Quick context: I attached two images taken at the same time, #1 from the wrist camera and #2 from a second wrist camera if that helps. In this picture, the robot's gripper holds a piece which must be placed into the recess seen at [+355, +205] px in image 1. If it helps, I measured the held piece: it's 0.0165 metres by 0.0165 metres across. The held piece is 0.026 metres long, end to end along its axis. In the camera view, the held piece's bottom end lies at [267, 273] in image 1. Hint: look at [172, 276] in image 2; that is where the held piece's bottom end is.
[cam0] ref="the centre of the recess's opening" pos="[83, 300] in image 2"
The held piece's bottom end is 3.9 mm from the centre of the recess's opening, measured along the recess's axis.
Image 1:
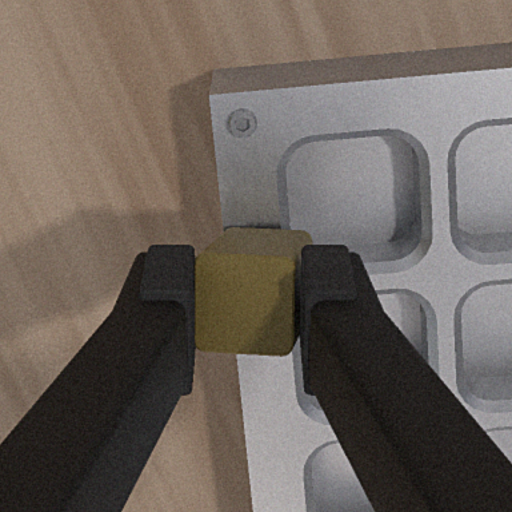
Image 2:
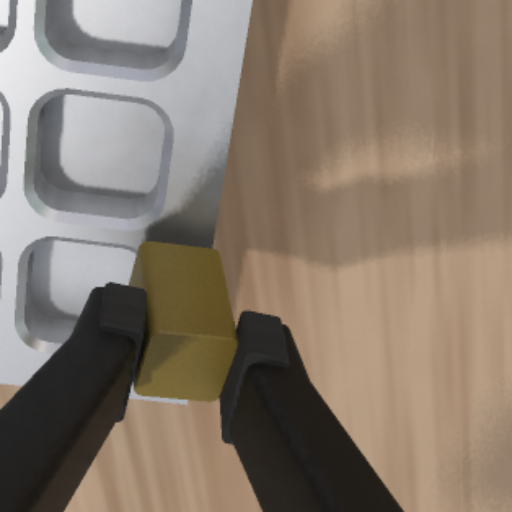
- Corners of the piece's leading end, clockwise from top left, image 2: [140, 238], [222, 248], [202, 311], [123, 302]
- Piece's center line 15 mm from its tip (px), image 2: [179, 327]
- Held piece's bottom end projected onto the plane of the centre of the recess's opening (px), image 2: [172, 267]
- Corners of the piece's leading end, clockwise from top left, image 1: [223, 226], [312, 230], [310, 319], [222, 314]
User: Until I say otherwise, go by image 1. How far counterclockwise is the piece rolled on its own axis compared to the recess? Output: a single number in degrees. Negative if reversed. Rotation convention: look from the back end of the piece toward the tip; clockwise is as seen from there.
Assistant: -5
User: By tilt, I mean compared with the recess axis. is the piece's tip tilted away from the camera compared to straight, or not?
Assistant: yes
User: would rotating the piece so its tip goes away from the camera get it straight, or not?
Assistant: no
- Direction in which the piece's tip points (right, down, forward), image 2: [-0.10, -0.63, 0.77]
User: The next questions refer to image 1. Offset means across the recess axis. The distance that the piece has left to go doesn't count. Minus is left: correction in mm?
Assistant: 18 mm
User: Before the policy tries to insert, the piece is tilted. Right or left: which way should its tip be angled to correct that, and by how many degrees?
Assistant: Left, 8 degrees
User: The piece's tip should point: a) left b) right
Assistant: a
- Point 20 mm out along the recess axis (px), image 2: [73, 353]
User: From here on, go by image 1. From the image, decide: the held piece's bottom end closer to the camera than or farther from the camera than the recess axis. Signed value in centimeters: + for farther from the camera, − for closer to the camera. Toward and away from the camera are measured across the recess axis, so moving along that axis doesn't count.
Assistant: +0.9
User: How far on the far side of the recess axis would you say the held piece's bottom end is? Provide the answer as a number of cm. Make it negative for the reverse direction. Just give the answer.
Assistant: +0.9
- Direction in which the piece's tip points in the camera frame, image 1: [0.16, -0.14, 0.98]
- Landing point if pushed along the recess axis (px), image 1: [266, 265]
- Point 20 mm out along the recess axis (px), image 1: [364, 243]
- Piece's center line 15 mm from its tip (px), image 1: [254, 290]
